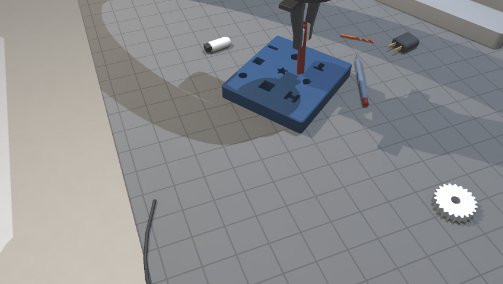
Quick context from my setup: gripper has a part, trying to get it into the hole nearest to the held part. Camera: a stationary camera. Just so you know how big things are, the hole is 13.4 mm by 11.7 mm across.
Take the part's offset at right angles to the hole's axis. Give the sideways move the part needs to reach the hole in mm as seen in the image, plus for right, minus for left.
+10.4 mm
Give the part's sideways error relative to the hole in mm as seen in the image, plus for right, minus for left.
-10.4 mm
